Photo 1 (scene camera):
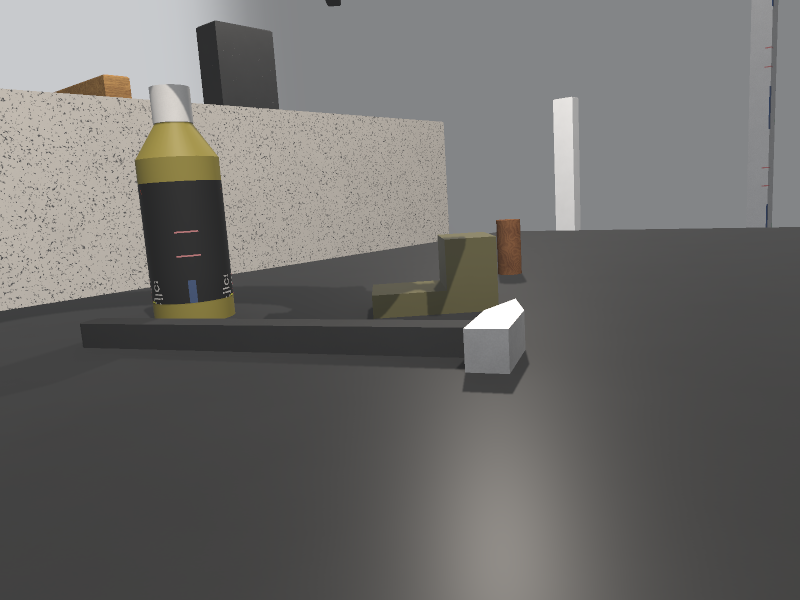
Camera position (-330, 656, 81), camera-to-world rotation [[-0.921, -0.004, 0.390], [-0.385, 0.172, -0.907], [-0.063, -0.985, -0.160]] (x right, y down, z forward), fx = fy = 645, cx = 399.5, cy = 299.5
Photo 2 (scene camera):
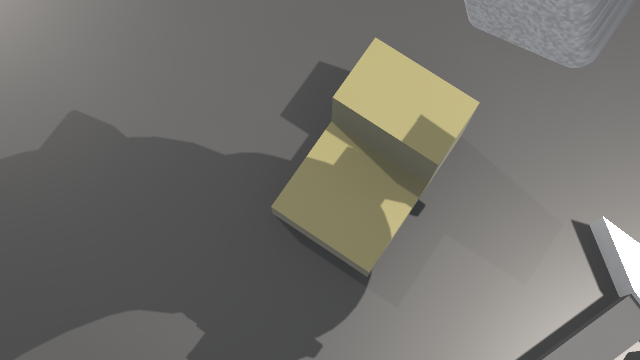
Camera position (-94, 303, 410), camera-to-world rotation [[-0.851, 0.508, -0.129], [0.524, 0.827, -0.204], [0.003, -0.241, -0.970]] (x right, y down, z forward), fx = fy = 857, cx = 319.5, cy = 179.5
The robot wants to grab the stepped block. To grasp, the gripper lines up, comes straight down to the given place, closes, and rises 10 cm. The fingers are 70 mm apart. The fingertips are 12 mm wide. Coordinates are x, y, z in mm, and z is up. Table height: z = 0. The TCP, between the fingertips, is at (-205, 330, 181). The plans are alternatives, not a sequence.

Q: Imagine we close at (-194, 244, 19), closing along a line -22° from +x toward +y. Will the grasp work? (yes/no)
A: no

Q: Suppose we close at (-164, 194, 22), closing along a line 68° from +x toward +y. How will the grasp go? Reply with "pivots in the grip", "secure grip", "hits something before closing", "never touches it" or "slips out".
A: slips out

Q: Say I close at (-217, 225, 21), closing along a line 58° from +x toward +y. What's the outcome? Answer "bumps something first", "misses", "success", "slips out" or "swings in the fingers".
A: slips out

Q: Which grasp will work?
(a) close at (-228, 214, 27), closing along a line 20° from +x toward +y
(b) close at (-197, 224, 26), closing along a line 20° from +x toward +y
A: (b)

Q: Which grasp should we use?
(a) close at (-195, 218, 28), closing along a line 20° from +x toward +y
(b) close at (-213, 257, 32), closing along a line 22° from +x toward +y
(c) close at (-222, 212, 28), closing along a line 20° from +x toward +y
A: (a)

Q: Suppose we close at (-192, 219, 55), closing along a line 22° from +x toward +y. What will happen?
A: The fingers miss it, and close on air.

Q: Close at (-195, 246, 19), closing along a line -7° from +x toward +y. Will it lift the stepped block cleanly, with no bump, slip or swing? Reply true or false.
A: false
